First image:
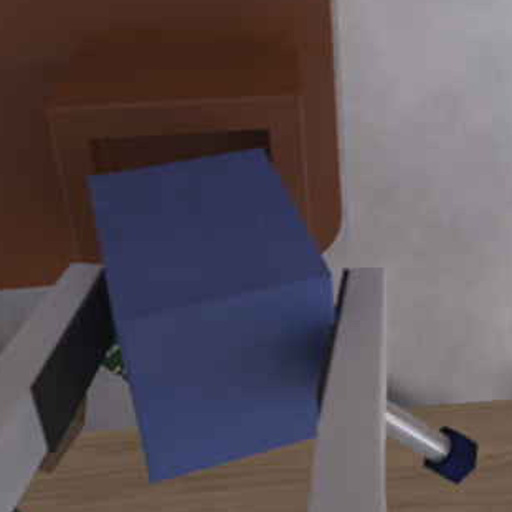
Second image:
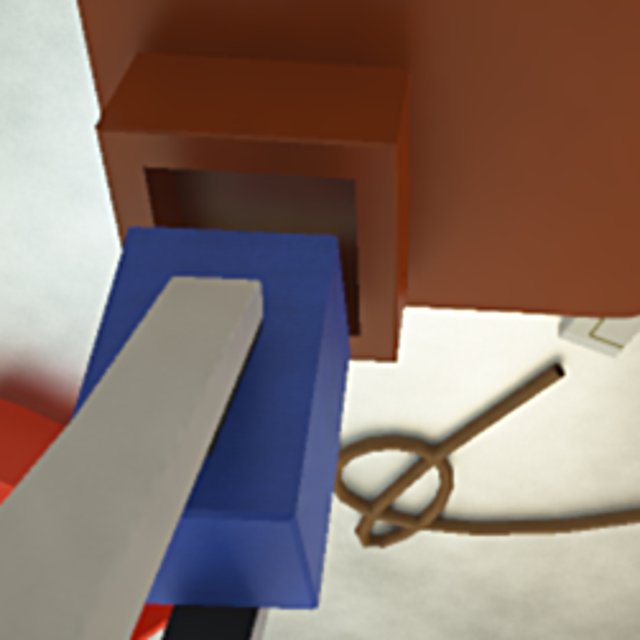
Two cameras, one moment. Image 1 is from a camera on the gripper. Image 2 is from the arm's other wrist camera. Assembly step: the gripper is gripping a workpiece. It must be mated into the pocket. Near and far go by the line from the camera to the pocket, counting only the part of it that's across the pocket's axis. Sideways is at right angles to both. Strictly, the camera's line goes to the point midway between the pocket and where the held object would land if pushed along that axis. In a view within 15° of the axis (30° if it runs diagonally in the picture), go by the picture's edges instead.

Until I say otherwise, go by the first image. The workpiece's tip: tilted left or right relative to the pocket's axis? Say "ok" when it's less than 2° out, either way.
Left
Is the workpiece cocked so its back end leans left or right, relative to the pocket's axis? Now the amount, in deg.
Right, 13°
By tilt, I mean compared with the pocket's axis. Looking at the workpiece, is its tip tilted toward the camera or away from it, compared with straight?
away
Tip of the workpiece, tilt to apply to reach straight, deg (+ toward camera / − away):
3°
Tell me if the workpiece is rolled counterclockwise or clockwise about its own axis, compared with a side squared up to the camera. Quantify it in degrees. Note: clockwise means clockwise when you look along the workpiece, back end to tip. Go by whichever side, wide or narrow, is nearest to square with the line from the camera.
Clockwise, 8°
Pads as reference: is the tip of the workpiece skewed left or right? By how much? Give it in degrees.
Left, 24°
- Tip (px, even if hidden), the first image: [188, 233]
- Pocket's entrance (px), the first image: [191, 209]
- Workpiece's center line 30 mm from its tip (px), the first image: [231, 356]
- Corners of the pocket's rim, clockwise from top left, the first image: [88, 139], [269, 128], [282, 272], [117, 286]
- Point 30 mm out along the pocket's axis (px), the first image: [175, 332]
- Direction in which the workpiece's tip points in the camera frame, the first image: [-0.39, -0.46, 0.80]
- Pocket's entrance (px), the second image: [258, 257]
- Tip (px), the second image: [248, 291]
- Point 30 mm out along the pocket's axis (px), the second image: [205, 430]
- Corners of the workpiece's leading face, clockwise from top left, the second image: [136, 226], [332, 235], [346, 347], [175, 339]
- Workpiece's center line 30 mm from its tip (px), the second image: [202, 517]
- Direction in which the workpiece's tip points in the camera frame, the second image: [0.03, -0.81, 0.58]
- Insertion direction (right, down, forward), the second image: [0.02, -0.66, 0.75]
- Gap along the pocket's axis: 0.0067 m
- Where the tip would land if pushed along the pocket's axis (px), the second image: [258, 257]
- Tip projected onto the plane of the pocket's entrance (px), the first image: [191, 209]
